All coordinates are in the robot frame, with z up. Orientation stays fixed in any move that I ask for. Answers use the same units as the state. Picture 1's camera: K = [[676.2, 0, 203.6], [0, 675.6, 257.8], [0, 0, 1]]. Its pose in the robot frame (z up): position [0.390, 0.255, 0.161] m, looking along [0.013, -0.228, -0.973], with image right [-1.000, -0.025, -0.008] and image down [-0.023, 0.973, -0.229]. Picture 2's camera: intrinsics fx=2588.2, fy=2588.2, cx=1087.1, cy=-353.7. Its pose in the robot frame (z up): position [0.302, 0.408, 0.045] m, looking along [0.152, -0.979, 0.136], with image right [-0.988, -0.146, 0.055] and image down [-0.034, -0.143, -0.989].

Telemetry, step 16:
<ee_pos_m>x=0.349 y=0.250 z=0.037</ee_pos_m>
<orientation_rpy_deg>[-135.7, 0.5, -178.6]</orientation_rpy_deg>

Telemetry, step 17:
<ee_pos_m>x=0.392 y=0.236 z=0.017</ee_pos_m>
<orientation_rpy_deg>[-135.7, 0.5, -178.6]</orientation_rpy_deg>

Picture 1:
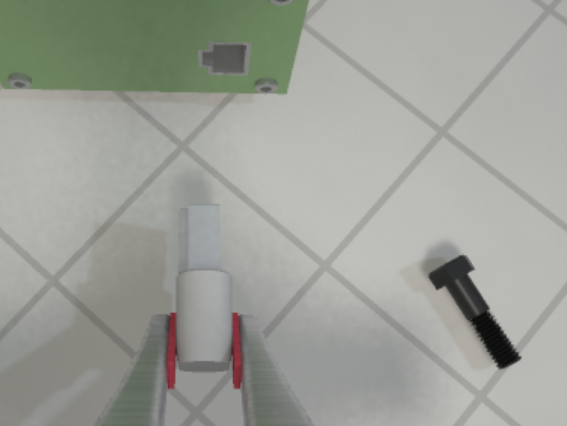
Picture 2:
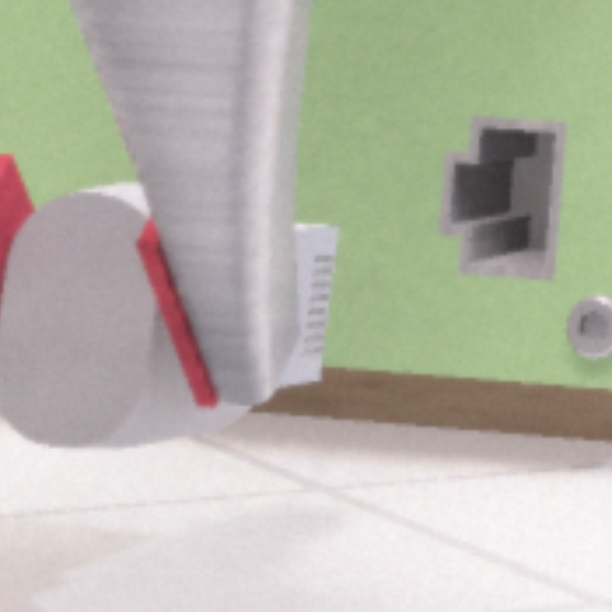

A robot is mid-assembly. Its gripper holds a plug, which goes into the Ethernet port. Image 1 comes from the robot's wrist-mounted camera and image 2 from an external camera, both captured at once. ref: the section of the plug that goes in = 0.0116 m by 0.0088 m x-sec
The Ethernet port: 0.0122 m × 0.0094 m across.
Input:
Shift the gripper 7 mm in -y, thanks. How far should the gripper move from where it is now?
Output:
x=0.000 y=-0.007 z=0.000

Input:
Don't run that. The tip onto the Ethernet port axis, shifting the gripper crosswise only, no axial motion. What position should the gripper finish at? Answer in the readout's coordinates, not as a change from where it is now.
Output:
x=0.387 y=0.236 z=0.023

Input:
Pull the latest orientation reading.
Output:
[-135.7, 0.5, -178.6]

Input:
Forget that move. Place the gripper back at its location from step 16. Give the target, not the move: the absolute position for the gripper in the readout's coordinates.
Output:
x=0.349 y=0.250 z=0.037
